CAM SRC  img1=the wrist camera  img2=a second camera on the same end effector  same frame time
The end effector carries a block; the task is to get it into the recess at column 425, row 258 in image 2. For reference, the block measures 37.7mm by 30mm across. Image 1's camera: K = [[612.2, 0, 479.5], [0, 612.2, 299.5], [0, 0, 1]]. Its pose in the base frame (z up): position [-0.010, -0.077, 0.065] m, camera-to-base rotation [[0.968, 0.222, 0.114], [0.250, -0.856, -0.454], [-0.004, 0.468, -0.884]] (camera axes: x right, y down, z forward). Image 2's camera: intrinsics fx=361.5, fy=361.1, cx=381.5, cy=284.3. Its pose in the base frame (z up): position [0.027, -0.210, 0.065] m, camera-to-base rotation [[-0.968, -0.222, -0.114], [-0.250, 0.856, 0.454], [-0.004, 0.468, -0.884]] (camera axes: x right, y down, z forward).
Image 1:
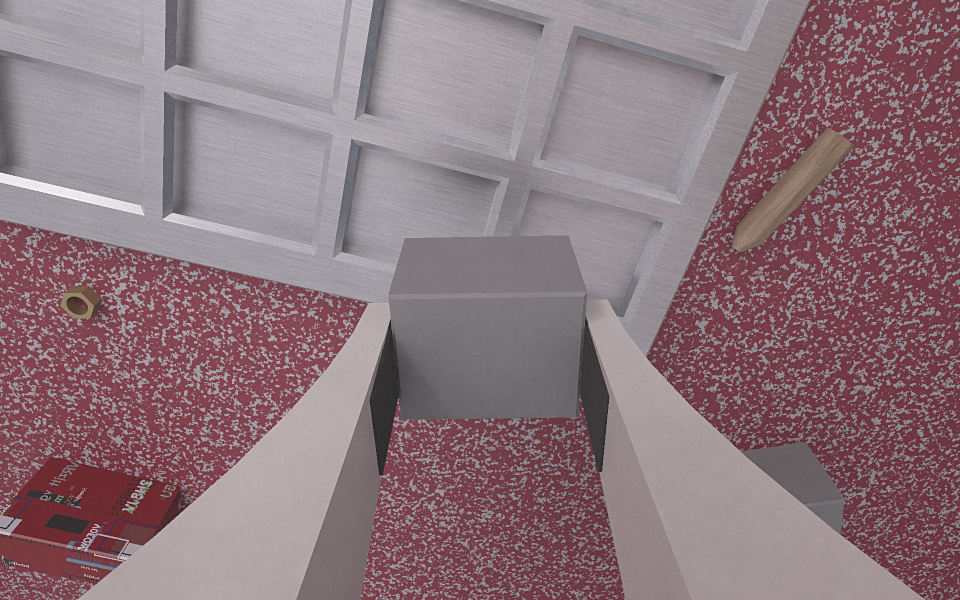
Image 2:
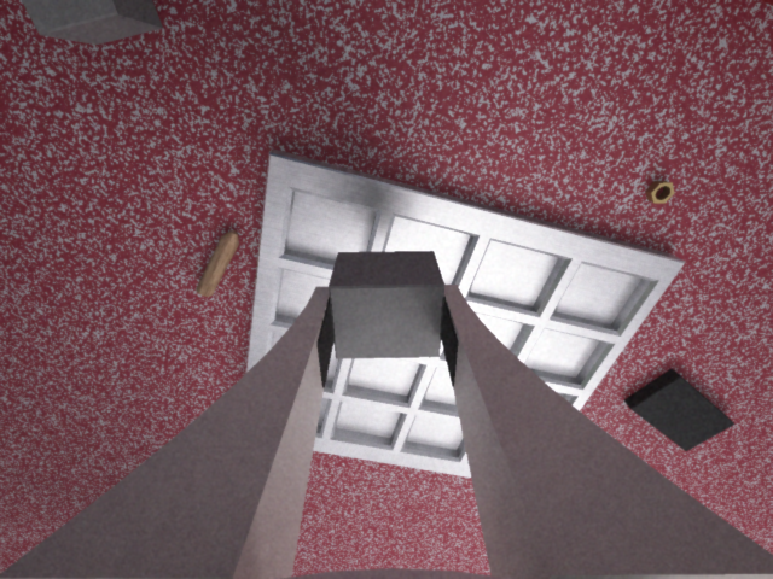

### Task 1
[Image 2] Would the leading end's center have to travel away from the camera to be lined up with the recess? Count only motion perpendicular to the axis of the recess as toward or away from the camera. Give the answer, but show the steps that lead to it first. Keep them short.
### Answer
Image 2: leading end at (386, 284), recess at (425, 258)
Image 1: leading end at (487, 293), recess at (417, 220)
Let g be the gap along the axis, d the offset away from image 2's camera, and s the offset to the right in image 2
s ≈ -19.2 mm
In image 2 it looks 6.4 mm out along the axis: 0.41 g + 0.9 d + 0.11 s = 6.4
In image 1 it looks 12.5 mm out along the axis: 0.36 g - 0.84 d + 0.4 s = 12.5
Solving: g = 37.9 mm, d = -7.8 mm
=> yes

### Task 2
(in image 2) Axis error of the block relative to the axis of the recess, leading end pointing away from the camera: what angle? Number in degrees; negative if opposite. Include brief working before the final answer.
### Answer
If it were straight, the block would be seen about 28° from end-on
It's seen about 28° from end-on
Its tail end leans 28 - 28 = 0°
=> 0

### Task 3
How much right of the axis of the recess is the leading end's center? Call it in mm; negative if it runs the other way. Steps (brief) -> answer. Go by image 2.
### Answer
Leading end at (386, 284), recess at (425, 258)
Gap along the axis ≈ 37.6 mm
Pushed straight in, it lands at (385, 249)
Its miss has a component of 37.9 px left
Scale that way ≈ 1.97 px/mm
Offset = 37.9 / 1.97 = 19.2 mm
=> -19.2

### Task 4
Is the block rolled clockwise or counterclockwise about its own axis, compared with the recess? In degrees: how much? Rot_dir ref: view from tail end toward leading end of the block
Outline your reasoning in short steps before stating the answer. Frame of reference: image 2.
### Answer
Across its leading end, its midline runs from (342, 284) to (430, 283)
Matched to the recess, that would run from (343, 274) to (428, 293)
So it's rolled about 16° counterclockwise
=> counterclockwise, 16 deg

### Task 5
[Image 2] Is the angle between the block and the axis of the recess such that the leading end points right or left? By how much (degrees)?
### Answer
0 deg
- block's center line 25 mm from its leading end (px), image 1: (488, 348)
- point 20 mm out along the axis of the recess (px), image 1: (410, 246)
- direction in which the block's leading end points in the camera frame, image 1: [0.00, -0.47, 0.88]
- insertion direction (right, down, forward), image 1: [0.00, -0.47, 0.88]
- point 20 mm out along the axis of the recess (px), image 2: (429, 275)
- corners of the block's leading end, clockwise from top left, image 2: (340, 253), (432, 251), (429, 312), (345, 314)
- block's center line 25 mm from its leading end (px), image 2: (387, 317)
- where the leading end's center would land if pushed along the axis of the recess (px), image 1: (486, 235)

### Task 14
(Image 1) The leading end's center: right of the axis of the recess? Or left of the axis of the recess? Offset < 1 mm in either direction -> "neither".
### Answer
right

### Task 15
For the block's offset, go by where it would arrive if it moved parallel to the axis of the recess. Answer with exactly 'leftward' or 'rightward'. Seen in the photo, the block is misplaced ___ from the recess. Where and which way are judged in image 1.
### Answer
rightward
